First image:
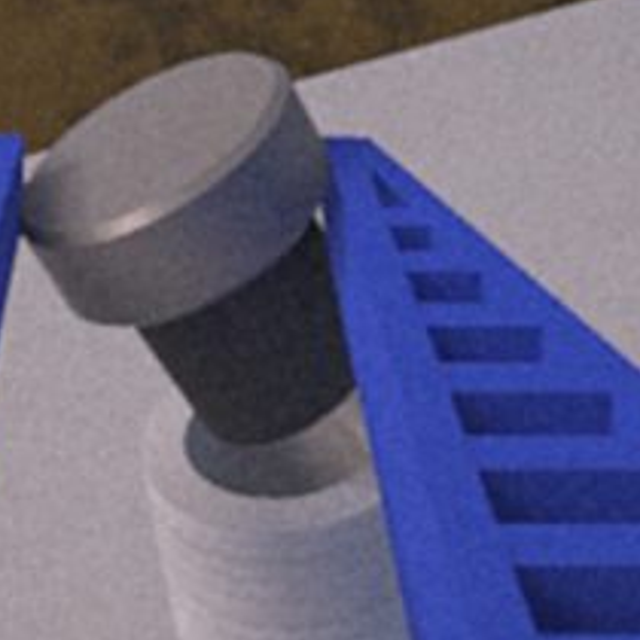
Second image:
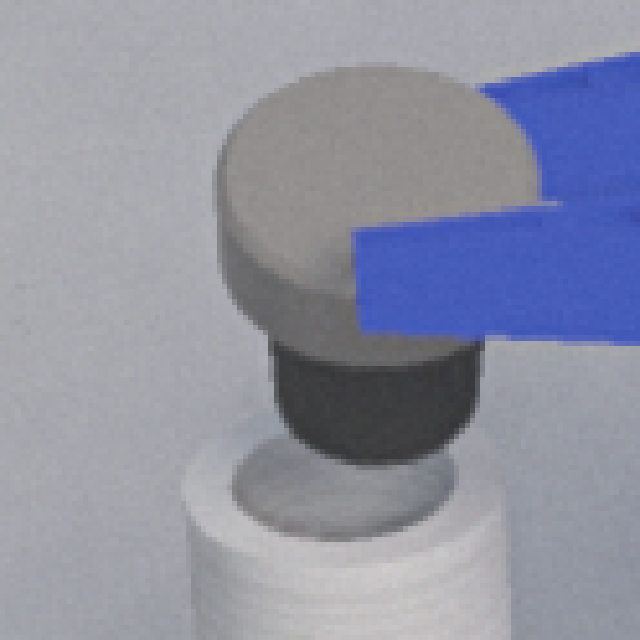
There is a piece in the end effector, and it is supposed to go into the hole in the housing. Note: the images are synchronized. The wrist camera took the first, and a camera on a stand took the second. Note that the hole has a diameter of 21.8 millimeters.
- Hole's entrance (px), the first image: (285, 427)
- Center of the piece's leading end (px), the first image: (286, 371)
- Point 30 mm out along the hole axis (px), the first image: (241, 172)
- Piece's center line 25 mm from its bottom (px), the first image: (168, 175)
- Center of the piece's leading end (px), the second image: (376, 388)
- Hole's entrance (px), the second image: (344, 479)
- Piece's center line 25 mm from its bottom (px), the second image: (376, 206)
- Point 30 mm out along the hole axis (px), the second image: (327, 202)
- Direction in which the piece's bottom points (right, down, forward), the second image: [-0.01, 0.66, 0.75]
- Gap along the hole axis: 9 mm
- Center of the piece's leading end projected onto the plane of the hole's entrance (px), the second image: (381, 470)
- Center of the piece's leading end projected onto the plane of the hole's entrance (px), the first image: (298, 448)

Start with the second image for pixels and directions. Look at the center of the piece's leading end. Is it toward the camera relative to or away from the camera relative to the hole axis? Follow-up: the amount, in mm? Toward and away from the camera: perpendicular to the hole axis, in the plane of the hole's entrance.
Away, 1 mm

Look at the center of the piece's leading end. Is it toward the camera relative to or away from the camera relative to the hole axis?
Away

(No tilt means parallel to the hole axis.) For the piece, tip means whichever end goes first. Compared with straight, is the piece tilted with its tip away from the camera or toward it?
It's tilted with its tip away from the camera.

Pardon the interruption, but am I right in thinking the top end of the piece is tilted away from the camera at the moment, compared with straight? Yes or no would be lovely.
No
